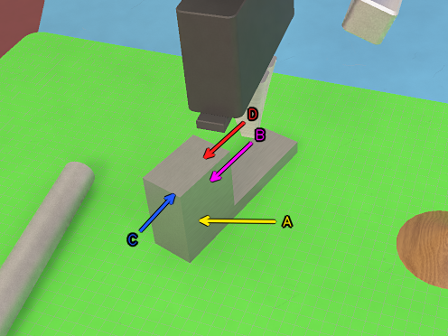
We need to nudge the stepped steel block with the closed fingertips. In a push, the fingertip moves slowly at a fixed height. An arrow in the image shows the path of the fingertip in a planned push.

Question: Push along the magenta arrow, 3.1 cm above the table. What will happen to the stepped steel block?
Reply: It slides along with almost no turn.
